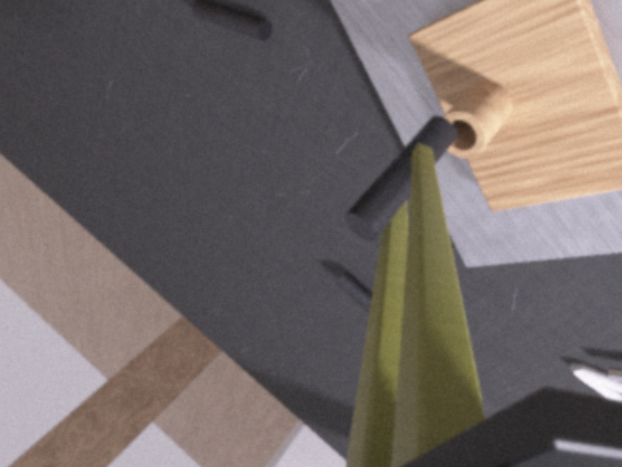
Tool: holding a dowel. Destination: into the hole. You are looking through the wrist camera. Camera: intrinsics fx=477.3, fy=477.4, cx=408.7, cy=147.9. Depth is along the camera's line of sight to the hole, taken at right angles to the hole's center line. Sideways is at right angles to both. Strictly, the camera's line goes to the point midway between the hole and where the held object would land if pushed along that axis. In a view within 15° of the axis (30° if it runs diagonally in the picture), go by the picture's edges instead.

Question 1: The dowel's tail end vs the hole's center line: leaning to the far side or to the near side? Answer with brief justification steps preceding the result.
Tip at (442, 129)
30 mm back along its center line: (393, 187)
If it were straight, that would be at (402, 170)
The difference has a component of 21.4 px to the far side
At about 2.39 px/mm, that's 21.4 / 2.39 = 9.0 mm
Its tail end leans asin(9.0 / 30) = 17° that way, so its tip points to the near side
Answer: far side

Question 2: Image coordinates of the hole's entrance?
(460, 135)

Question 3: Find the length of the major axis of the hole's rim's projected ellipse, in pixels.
34

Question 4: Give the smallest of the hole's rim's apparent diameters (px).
28

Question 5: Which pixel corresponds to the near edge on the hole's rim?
(470, 124)

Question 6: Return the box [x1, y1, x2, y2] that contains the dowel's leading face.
[428, 115, 457, 142]

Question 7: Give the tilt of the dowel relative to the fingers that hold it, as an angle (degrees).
34

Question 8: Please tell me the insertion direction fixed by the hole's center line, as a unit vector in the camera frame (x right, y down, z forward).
[0.46, -0.44, 0.77]

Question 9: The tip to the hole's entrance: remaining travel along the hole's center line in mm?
3.8 mm

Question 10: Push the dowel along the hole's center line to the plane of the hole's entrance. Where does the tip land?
(447, 124)

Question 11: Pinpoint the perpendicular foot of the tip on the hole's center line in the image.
(456, 139)
